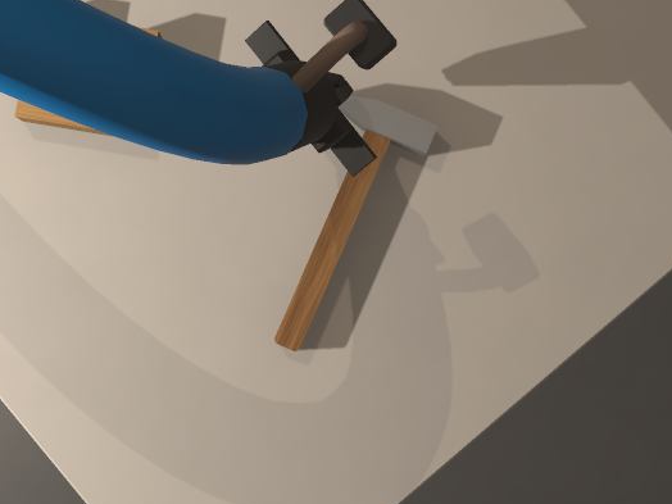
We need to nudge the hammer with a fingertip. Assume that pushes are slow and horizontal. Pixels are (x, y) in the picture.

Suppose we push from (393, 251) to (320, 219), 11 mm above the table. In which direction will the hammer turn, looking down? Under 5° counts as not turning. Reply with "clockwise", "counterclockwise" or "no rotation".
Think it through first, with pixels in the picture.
In the picture, it goes mostly left.
The center of mass is at (381, 136).
The push's line passes below the center of mass.
Pushing left, below the center of mass, turns it clockwise.
Answer: clockwise
